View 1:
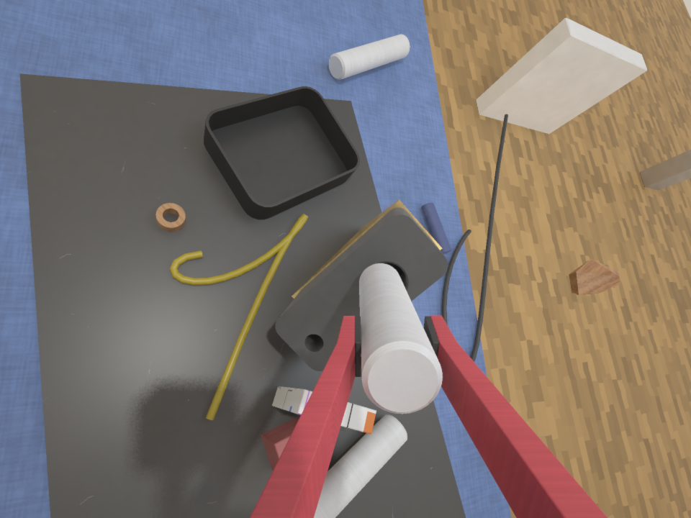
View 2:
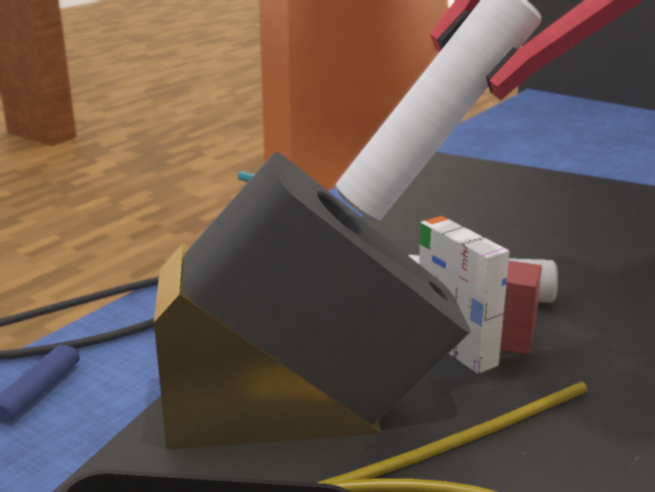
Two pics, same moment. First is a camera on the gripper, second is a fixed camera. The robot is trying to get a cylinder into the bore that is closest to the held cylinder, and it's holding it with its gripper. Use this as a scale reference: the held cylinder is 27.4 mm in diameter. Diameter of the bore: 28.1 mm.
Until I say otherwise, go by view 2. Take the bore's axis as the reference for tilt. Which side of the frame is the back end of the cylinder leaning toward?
Left
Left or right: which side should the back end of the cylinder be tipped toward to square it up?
Right
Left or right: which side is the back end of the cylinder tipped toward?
Left
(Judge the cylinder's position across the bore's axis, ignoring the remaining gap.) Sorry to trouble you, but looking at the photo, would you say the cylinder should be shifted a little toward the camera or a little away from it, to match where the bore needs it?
away
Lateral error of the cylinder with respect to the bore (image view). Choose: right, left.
Right
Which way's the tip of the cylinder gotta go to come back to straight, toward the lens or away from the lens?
Away
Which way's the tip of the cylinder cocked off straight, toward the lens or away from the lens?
Toward
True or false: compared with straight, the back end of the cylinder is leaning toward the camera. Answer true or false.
false
